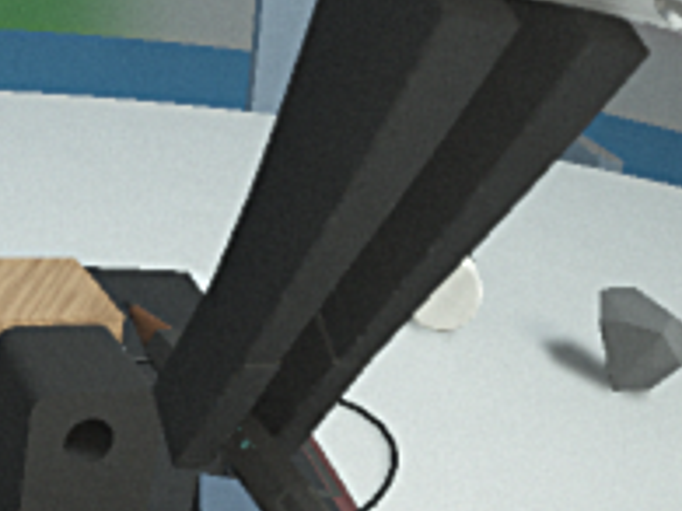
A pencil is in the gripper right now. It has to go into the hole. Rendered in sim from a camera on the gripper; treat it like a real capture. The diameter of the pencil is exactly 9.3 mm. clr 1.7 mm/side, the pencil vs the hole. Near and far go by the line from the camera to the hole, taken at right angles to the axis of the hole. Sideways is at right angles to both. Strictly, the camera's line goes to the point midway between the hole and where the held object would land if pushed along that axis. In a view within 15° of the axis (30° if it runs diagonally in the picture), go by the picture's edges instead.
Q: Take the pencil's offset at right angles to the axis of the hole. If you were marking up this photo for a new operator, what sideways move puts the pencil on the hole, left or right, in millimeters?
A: Left, 24.9 mm
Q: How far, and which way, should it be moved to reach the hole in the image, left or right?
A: 24.9 mm left
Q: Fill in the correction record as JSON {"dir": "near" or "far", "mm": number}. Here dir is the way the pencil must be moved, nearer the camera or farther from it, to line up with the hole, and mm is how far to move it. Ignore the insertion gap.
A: {"dir": "far", "mm": 35.1}
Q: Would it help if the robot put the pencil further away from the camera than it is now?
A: Yes
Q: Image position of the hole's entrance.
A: (89, 441)
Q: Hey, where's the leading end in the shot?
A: (125, 301)
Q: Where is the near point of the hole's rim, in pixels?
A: (76, 423)
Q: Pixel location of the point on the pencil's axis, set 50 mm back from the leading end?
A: (224, 420)
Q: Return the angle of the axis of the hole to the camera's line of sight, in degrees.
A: 37°
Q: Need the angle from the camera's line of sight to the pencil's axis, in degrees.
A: 32°
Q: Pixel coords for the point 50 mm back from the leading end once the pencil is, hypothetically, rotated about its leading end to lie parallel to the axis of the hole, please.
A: (223, 422)
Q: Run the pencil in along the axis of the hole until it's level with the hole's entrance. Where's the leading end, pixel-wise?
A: (101, 273)
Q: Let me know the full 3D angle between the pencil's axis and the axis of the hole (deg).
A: 0°
